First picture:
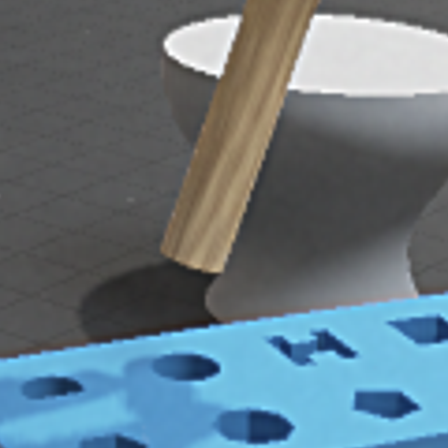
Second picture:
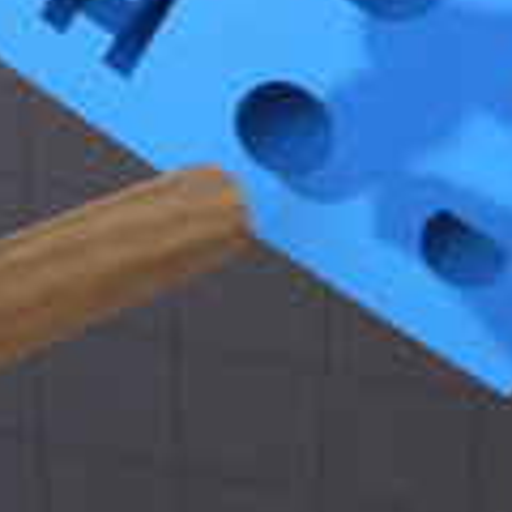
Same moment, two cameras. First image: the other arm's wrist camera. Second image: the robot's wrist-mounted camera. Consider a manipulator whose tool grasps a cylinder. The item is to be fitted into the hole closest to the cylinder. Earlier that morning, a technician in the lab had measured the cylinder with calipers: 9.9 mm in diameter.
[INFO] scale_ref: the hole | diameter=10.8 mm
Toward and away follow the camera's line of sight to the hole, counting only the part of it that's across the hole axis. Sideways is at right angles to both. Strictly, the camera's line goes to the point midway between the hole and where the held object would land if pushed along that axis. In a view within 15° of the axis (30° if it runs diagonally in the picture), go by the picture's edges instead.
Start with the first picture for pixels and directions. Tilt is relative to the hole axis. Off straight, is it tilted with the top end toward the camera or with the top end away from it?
Top away

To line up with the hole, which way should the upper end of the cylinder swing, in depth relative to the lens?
Toward the lens

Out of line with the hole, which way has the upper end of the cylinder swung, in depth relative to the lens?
Away from the lens

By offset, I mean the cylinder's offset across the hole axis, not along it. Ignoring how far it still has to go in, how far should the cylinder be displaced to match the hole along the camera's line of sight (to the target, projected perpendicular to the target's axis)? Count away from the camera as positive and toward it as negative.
-3.8 mm

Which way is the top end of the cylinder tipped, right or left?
It's tipped right.
